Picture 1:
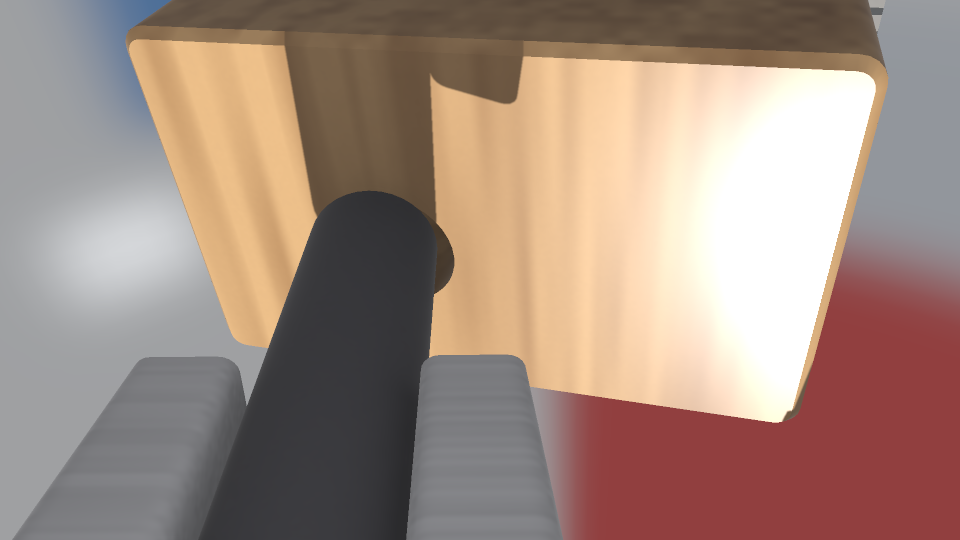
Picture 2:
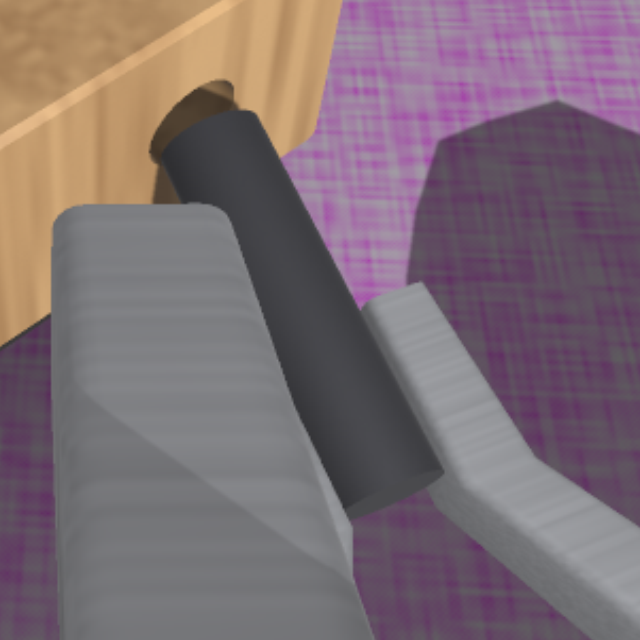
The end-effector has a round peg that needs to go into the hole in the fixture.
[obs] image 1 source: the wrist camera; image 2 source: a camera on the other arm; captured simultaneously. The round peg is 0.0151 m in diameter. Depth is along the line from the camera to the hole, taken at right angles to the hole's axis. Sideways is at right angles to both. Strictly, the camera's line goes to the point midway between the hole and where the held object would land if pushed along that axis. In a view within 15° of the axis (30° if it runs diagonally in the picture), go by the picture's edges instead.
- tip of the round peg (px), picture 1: [373, 248]
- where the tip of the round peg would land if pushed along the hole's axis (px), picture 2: [197, 128]
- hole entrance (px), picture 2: [192, 123]
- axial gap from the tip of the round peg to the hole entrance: 3 mm
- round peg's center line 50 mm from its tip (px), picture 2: [377, 474]
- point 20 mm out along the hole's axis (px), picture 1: [328, 366]
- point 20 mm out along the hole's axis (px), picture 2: [290, 218]
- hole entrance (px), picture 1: [392, 250]
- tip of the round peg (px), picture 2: [210, 140]
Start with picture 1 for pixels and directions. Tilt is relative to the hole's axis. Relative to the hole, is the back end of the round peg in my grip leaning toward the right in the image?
Yes
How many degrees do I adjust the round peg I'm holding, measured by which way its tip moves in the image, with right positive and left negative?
9.1°
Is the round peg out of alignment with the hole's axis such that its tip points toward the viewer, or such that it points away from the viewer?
away
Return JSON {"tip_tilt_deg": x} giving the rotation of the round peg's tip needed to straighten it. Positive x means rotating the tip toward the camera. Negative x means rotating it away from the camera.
{"tip_tilt_deg": 15.4}
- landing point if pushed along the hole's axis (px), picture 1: [381, 235]
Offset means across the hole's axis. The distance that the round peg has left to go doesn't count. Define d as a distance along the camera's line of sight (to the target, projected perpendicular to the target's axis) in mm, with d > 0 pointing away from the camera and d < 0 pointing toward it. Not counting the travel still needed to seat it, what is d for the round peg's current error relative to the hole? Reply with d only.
-1
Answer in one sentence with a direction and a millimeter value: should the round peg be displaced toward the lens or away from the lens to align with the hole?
It should be displaced 1 mm away from the lens.
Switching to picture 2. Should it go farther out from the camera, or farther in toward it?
Farther in toward the camera, 2 mm.
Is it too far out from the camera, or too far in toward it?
Too far out from the camera, 2 mm.
